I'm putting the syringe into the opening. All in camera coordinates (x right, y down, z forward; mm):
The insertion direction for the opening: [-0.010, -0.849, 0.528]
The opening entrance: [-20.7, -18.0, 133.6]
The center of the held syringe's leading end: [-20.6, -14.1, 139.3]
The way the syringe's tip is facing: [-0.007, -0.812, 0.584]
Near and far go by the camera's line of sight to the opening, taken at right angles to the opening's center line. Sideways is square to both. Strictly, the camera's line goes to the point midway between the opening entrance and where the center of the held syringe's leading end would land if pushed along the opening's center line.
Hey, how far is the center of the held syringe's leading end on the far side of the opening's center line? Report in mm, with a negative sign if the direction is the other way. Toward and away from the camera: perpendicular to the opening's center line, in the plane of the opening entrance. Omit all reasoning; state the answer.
6.7
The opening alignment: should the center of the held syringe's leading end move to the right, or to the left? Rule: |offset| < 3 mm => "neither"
neither
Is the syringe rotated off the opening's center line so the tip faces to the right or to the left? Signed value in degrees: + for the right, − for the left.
1
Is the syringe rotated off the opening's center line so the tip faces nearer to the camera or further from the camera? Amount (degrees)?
further, 4°
